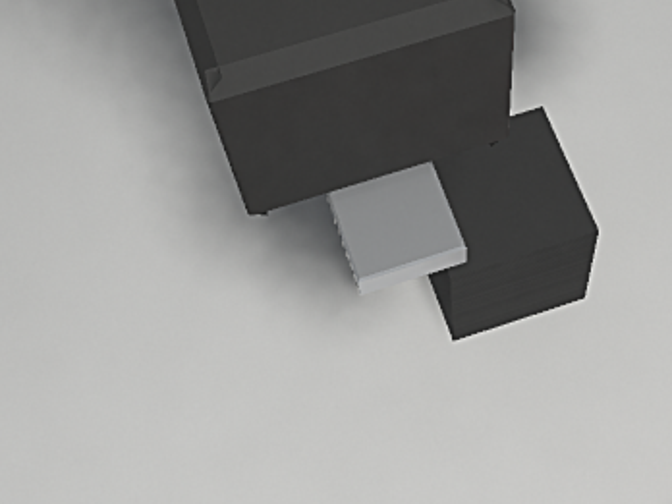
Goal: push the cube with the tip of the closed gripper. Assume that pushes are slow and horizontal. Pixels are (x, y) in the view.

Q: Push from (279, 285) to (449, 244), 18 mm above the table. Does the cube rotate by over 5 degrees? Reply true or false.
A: false
